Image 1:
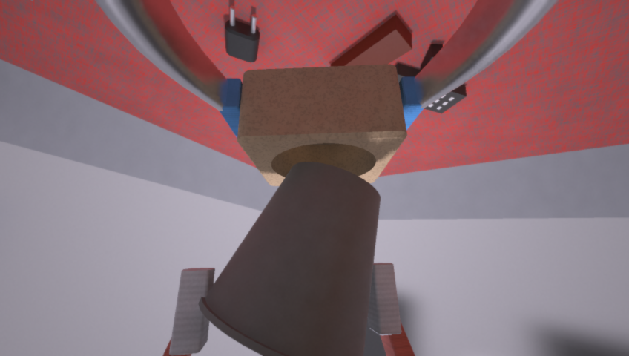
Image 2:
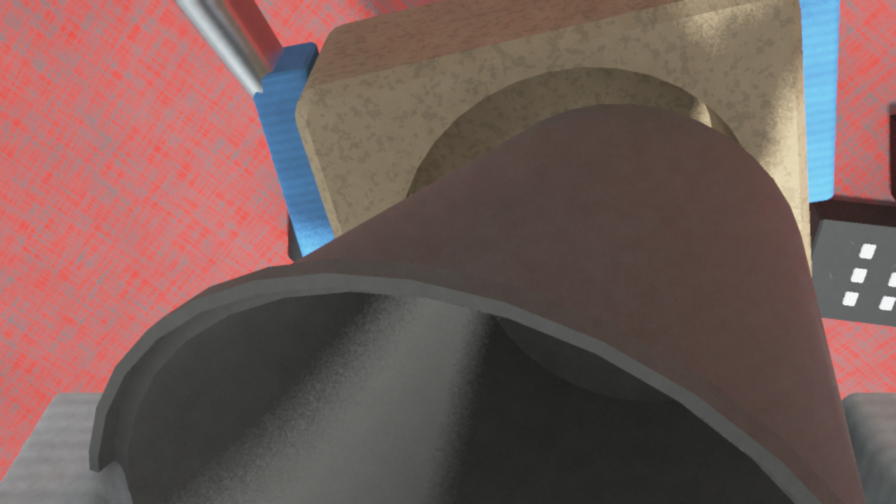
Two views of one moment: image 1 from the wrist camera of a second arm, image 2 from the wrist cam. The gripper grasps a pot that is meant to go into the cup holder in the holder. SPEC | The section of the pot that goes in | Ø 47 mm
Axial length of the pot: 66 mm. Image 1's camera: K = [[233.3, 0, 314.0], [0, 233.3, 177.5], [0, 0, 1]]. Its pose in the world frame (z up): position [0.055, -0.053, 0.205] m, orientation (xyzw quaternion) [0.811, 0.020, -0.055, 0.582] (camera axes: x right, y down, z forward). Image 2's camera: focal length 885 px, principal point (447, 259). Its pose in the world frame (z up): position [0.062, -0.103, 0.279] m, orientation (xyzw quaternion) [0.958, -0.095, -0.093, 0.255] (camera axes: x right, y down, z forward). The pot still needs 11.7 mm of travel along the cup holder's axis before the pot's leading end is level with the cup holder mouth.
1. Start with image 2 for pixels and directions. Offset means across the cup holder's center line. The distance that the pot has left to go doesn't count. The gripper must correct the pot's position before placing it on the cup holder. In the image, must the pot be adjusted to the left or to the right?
To the left

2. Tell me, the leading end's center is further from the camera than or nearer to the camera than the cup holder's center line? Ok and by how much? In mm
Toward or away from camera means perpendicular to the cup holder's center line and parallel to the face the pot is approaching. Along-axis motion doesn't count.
1 mm nearer

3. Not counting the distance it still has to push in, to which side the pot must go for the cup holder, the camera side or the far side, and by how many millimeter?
To the far side, 1 mm.

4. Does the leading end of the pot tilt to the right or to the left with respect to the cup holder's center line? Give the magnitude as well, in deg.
21° right

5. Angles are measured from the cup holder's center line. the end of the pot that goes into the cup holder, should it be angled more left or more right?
left

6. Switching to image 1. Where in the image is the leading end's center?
(334, 186)

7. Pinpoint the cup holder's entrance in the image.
(323, 166)

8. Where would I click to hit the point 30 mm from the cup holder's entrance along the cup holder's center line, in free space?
(325, 223)

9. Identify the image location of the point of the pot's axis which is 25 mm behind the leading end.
(316, 233)

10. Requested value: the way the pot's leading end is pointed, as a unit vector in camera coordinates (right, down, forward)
[0.35, -0.87, 0.35]

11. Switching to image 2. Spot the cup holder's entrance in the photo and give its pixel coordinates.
(579, 242)

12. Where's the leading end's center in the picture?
(624, 265)

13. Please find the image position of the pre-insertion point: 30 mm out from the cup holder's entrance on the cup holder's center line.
(611, 357)

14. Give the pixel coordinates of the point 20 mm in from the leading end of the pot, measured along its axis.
(588, 342)

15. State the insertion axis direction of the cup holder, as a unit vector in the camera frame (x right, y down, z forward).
[0.00, -0.49, 0.87]

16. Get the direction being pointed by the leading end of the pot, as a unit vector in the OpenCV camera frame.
[0.38, -0.47, 0.80]

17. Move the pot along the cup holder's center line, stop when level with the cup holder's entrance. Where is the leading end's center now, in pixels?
(611, 227)

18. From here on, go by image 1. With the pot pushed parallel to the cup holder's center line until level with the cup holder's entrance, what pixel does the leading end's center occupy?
(333, 165)
